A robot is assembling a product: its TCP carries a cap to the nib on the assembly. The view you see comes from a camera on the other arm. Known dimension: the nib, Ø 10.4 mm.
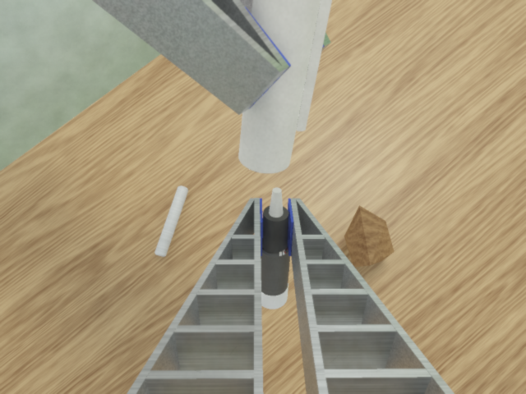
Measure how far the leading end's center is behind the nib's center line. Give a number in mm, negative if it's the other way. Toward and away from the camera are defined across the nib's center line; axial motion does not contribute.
-18.9
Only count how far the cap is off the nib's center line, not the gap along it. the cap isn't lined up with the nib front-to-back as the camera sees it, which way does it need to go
back, away from the camera
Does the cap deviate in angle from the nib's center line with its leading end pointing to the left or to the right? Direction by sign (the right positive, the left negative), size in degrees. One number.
-5.7
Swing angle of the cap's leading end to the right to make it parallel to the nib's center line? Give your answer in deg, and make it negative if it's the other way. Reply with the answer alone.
5.7
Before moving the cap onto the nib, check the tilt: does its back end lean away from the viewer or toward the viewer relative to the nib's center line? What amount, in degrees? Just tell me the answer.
away, 0.3°
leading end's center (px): (264, 159)
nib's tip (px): (277, 190)
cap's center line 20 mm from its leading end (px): (274, 89)
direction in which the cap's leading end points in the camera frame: [-0.11, 0.78, 0.61]
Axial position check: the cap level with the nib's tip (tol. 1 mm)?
no
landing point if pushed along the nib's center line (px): (262, 226)
